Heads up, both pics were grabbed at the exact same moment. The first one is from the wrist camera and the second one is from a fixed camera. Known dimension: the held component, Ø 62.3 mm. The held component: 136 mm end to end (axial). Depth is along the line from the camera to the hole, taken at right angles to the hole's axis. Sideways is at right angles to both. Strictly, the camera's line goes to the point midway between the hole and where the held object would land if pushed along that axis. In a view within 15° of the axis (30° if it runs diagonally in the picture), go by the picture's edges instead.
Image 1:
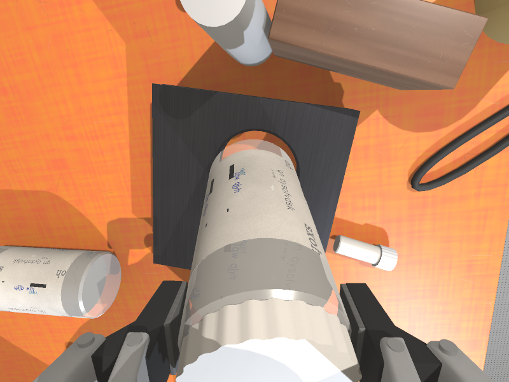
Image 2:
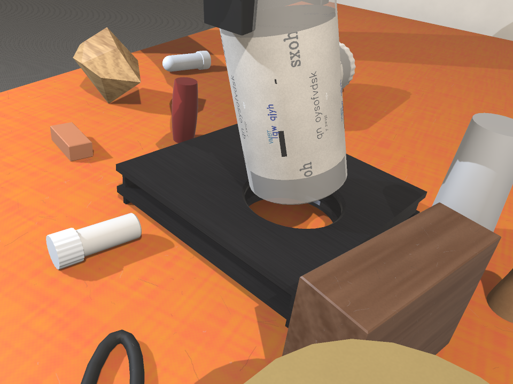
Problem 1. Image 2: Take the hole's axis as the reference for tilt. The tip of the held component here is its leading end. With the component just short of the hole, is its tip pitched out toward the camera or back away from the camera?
Back away from the camera
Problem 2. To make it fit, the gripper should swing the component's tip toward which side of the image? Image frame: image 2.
Left
